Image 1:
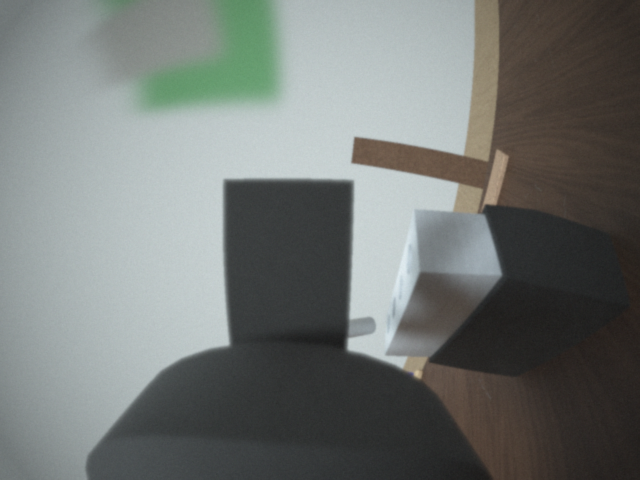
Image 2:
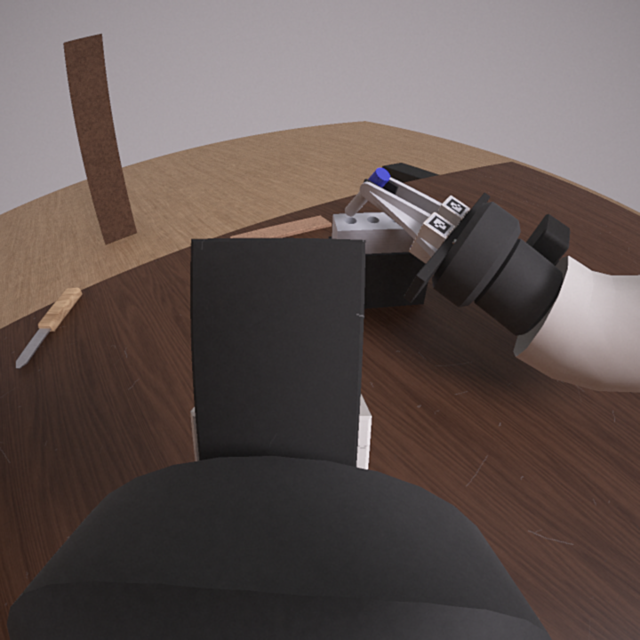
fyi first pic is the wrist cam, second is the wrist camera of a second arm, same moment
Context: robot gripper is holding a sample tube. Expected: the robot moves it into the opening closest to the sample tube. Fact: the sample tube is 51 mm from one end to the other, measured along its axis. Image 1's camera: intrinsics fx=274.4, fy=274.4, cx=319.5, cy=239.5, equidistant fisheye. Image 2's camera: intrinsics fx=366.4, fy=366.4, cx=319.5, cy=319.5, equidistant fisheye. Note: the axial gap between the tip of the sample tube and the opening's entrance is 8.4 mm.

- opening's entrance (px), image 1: x=388, y=323
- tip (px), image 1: x=371, y=324
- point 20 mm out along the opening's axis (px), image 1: x=349, y=321
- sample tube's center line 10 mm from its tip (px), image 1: x=354, y=327
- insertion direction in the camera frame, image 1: [0.98, 0.06, -0.16]
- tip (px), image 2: x=349, y=212
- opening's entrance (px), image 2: x=350, y=220
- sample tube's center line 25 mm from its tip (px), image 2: x=364, y=194
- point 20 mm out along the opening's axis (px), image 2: x=352, y=199
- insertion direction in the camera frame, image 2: [-0.02, 0.64, 0.77]
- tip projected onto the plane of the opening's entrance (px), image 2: x=348, y=221
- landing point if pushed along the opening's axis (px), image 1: x=388, y=325
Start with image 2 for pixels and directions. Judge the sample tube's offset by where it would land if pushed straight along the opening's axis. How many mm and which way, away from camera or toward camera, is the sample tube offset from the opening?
1 mm toward the camera.
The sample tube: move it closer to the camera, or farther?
Farther
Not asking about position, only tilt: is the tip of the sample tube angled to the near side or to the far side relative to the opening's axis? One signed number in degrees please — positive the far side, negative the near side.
17.9
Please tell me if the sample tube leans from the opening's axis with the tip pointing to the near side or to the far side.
far side
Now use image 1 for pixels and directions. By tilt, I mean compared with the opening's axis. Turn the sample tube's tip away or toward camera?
toward
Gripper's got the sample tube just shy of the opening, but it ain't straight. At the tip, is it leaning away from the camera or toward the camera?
Away
